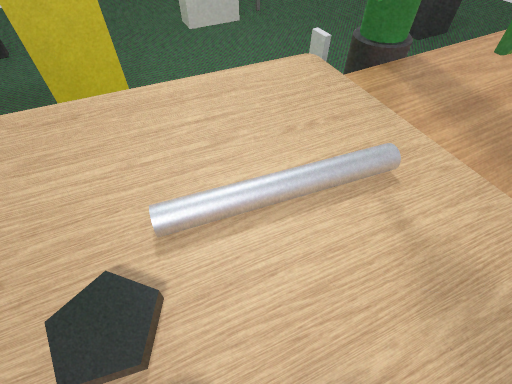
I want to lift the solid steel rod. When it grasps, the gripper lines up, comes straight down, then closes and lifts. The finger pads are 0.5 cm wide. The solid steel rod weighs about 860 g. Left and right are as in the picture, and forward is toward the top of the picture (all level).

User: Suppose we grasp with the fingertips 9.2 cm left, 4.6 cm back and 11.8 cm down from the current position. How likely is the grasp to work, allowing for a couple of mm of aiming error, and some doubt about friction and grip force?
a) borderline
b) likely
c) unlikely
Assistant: b
